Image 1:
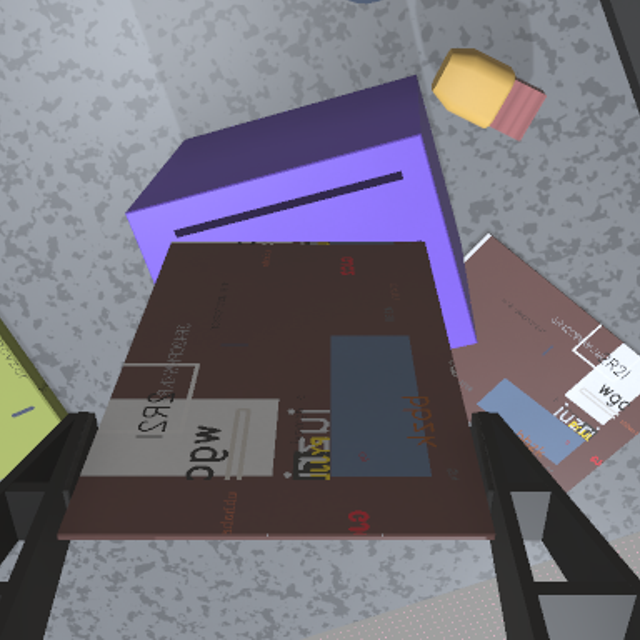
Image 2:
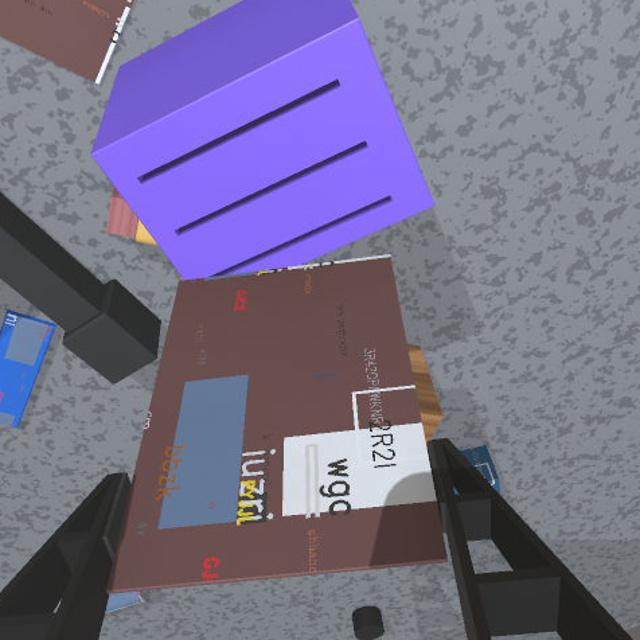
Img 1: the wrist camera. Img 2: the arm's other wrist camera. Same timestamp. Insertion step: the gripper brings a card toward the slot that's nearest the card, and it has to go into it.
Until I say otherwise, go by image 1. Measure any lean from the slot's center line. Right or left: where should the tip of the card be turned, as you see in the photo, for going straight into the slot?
right
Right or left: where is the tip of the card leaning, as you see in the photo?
left
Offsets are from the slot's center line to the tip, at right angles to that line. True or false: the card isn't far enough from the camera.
False
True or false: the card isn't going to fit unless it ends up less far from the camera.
True
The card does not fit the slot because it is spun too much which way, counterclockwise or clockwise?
clockwise
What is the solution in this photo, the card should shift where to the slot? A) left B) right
A
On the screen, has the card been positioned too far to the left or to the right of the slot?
It has been positioned too far to the right.
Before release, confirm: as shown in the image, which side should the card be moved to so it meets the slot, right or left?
Left
